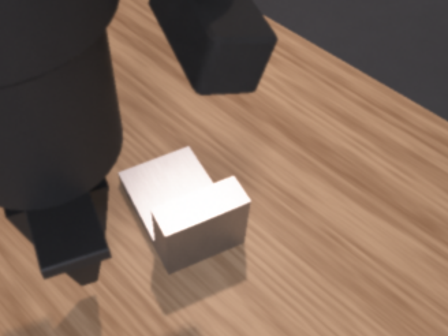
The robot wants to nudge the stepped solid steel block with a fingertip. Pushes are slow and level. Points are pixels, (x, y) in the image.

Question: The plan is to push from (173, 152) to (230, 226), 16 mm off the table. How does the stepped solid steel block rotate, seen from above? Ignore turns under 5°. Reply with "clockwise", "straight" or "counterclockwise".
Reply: clockwise
